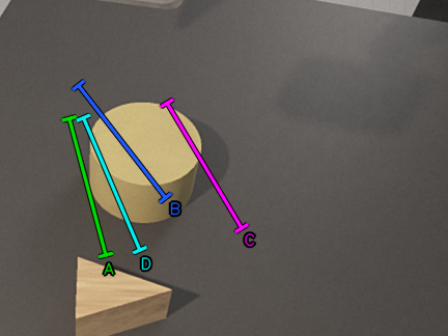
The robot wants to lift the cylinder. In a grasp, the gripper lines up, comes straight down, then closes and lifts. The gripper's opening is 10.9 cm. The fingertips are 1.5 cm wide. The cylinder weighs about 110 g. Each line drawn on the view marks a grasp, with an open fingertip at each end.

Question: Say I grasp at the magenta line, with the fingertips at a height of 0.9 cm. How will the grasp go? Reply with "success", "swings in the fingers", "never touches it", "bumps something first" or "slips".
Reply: slips
